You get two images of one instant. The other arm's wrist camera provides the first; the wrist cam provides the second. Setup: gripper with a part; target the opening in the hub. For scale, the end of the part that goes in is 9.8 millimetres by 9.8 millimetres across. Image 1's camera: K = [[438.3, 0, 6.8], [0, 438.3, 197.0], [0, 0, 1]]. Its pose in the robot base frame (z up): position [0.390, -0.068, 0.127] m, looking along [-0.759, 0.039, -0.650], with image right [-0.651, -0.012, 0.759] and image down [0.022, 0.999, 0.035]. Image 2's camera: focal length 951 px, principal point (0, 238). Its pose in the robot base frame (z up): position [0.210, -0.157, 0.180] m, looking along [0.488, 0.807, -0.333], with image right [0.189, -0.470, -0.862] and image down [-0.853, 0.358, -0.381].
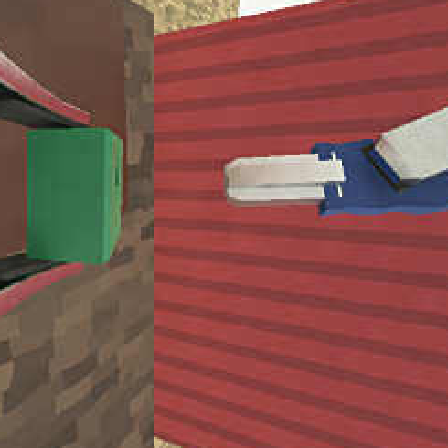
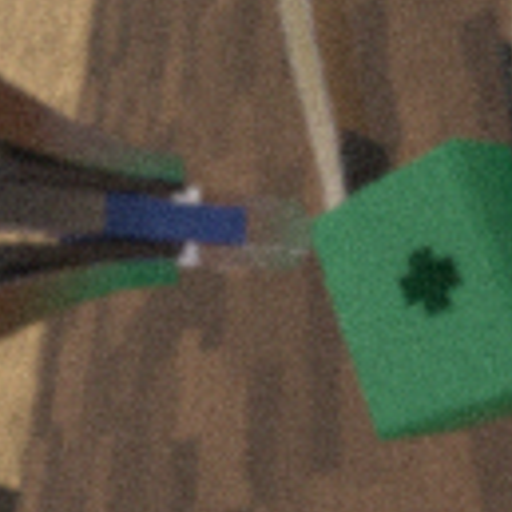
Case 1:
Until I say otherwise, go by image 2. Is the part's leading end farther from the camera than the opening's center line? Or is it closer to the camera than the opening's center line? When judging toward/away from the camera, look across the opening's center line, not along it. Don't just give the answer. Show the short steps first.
Image 2: tip at (292, 236), opening at (428, 281)
Image 1: tip at (225, 183), opening at (117, 176)
Let g be the gap along the axis, d the offset away from image 2's camera, and s the offset downward in image 2
s ≈ -6.1 mm
In image 2 it looks 17.3 mm out along the axis: 0.59 g + 0.81 d + 0.03 s = 17.3
In image 1 it looks 23.8 mm out along the axis: 1.0 g - 0.03 d + 0.07 s = 23.8
Solving: g = 24.3 mm, d = 3.9 mm
Final answer: farther
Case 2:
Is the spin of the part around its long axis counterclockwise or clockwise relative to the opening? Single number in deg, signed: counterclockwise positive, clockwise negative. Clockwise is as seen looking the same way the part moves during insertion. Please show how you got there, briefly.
Across its tip, its midline runs from (292, 262) to (293, 210)
Matched to the opening, that would run from (300, 260) to (285, 212)
So it's rolled about 23° clockwise
Final answer: -23
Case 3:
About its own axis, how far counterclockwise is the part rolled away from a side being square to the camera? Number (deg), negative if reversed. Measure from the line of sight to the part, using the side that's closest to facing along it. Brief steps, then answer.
Across its tip, its midline runs from (292, 262) to (293, 210)
Square to the camera, that would run from (290, 262) to (295, 210)
So it's rolled about 5° counterclockwise
Final answer: +5
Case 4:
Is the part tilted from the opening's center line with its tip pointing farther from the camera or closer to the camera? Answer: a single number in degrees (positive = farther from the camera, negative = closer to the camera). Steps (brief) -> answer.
If it were straight, the part would be seen about 43° from end-on
It's seen about 40° from end-on
Its rear end leans 43 - 40 = 3° closer to the camera, so its tip points farther from the camera
Final answer: +3
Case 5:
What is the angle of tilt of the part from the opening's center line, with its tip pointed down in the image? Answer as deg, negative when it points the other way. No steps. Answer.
+2
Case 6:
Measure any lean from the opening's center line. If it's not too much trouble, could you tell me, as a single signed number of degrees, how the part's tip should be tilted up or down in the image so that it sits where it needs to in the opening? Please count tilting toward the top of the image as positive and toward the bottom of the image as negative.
+2°
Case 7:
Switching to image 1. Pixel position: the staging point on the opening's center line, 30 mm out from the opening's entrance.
(247, 177)
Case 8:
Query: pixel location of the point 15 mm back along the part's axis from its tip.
(303, 179)
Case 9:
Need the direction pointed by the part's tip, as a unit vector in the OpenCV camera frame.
[-0.94, 0.04, 0.33]
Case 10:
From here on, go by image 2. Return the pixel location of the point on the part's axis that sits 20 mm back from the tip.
(188, 226)
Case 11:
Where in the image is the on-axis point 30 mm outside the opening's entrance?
(283, 280)
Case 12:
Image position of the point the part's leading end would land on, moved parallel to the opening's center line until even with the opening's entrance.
(406, 240)
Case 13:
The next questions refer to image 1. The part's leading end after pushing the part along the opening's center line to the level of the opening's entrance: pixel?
(114, 181)
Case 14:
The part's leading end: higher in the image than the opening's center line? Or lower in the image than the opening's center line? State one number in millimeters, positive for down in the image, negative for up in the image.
+1.4
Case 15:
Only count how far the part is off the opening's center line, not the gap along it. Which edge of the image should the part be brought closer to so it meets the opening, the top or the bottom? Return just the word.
top
